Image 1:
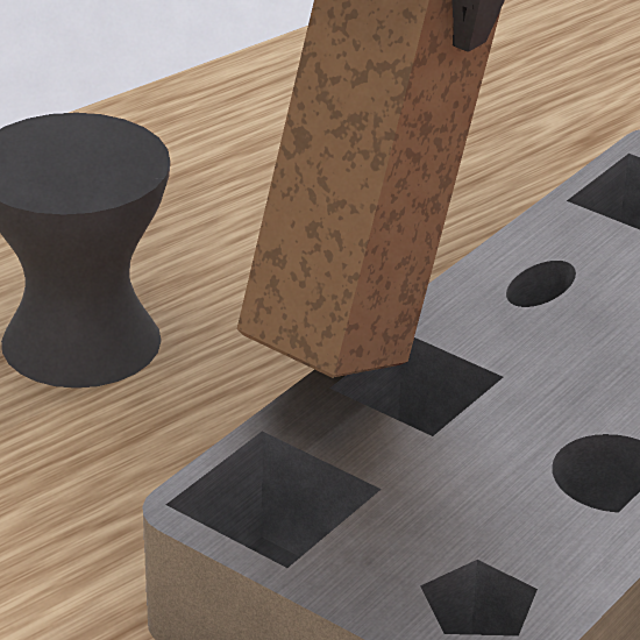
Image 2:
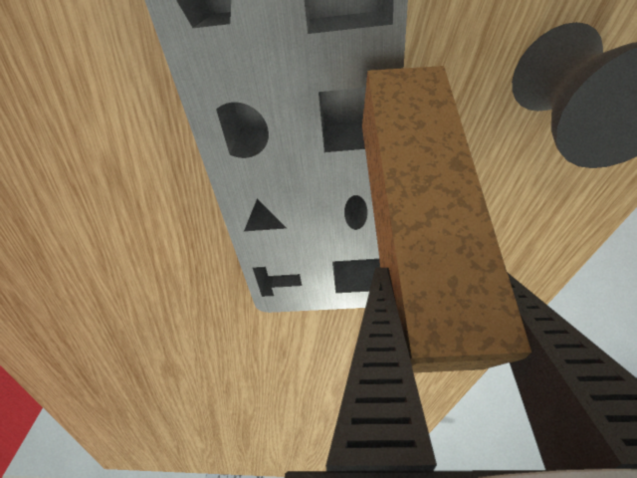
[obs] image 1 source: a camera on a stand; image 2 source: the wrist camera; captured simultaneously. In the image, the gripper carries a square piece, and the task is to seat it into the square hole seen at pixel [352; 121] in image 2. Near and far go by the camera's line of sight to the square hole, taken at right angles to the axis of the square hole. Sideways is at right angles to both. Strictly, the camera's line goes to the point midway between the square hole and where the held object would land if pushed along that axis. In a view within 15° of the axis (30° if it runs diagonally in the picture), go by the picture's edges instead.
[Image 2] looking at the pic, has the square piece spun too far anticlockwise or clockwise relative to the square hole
clockwise

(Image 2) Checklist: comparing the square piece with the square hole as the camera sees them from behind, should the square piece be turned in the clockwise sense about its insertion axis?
No

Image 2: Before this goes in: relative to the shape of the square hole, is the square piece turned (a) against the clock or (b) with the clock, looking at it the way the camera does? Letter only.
b

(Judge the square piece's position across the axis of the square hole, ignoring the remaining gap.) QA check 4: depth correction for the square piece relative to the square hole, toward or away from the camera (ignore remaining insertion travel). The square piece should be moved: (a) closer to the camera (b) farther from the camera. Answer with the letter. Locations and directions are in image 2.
b

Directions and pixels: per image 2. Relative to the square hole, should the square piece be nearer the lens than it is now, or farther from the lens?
Farther

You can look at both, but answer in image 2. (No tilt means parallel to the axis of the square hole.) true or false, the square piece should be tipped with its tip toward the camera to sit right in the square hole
false

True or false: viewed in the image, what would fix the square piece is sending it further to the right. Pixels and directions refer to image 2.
False
